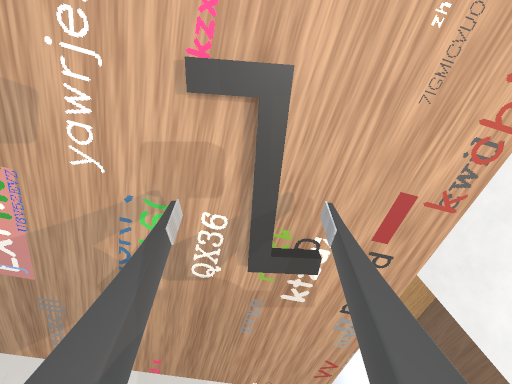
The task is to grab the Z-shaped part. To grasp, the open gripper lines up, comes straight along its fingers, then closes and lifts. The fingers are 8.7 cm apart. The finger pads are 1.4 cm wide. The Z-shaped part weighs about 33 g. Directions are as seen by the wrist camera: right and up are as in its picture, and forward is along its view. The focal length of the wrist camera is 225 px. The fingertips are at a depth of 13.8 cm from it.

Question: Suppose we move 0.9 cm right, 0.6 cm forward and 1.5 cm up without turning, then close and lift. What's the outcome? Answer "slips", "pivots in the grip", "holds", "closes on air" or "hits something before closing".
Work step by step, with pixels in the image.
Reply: Open fingertips: (197, 182) and (333, 184)
Their height above the table: 0.9 cm
Way in: clear.
The fingers overlap it by 0.3 cm from their tips.
Width at the pads: 1.6 cm
Once gripped, the pads press on it head-on.
Weight: about 33 g
Center of mass: (265, 187)
The pads can hold that.
Answer: holds

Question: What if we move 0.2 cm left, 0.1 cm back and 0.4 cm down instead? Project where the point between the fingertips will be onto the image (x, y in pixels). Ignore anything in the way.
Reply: (249, 214)

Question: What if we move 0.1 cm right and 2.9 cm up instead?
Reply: (254, 161)

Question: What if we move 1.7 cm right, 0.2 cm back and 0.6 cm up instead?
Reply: (279, 199)
